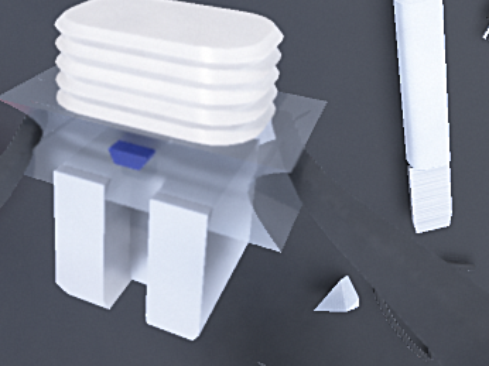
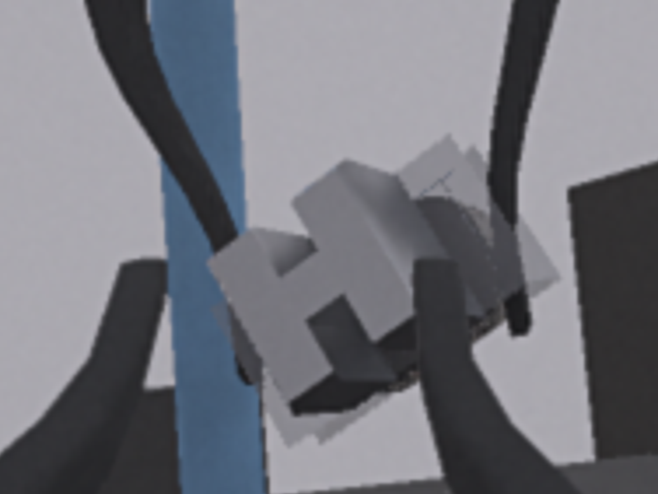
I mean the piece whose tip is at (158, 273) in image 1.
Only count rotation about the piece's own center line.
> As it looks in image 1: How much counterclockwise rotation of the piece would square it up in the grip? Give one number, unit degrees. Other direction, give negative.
+23
